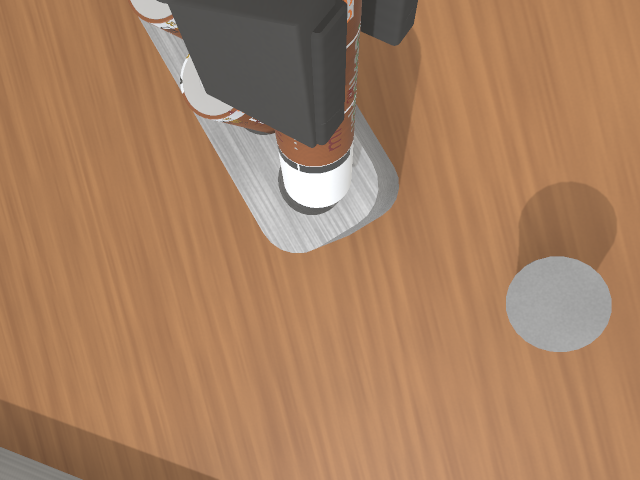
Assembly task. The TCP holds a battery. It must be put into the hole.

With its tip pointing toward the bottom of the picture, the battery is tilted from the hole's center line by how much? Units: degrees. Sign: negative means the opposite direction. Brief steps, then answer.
Tip at (317, 178)
10 mm back along its center line: (316, 158)
If it were straight, that would be at (305, 178)
The difference has a component of 20.1 px toward the top of the picture
At about 4.0 px/mm, that's 20.1 / 4.0 = 5.0 mm
Its tail end leans asin(5.0 / 10) = 30° that way, so its tip points toward the bottom of the picture
Answer: 30
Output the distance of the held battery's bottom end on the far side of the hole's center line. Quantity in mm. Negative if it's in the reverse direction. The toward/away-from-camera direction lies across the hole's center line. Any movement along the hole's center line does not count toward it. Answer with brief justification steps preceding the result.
Tip at (317, 178), hole at (311, 179)
Gap along the axis ≈ 6.1 mm
Pushed straight in, it lands at (323, 178)
Its miss has a component of 12.3 px nearer to the camera
Scale that way ≈ 3.38 px/mm
Offset = 12.3 / 3.38 = 3.6 mm
Answer: -3.6
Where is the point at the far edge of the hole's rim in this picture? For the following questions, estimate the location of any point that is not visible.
(278, 178)
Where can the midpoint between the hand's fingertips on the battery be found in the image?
(311, 53)
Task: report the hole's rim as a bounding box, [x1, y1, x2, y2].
[278, 143, 345, 214]
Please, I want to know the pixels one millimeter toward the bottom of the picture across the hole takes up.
3.5
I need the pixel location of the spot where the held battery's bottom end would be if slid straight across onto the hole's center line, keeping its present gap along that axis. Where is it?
(304, 179)
